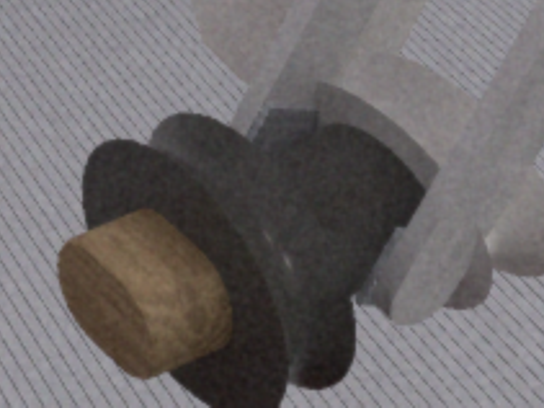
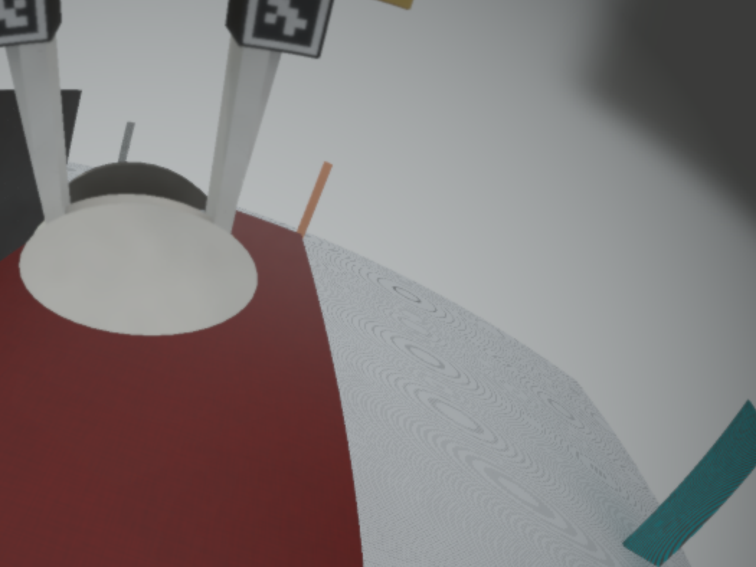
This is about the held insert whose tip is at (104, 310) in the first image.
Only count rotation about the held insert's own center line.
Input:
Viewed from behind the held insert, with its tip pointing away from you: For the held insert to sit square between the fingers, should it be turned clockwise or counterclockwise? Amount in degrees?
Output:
Counterclockwise, 6°
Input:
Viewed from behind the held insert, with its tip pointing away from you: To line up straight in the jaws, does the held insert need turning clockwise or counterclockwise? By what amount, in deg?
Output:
Counterclockwise, 6°
